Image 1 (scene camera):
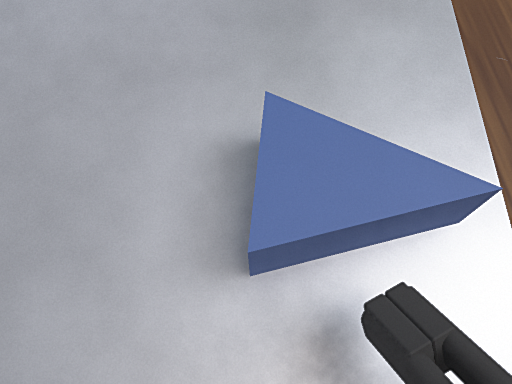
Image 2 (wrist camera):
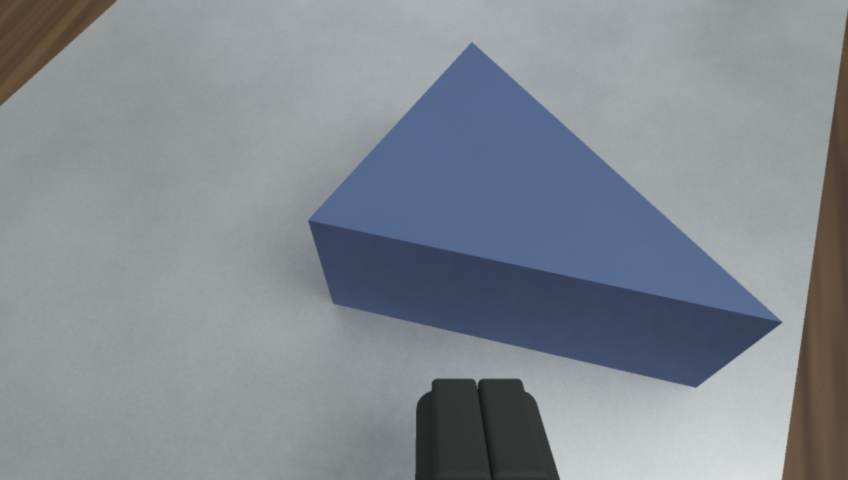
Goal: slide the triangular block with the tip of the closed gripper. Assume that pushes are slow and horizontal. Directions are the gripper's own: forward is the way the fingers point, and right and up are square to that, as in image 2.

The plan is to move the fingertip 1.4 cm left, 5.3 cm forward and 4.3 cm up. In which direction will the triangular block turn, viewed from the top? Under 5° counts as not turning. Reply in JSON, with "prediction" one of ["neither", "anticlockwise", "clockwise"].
{"prediction": "clockwise"}

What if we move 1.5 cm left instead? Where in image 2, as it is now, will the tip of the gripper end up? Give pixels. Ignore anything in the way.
(393, 419)
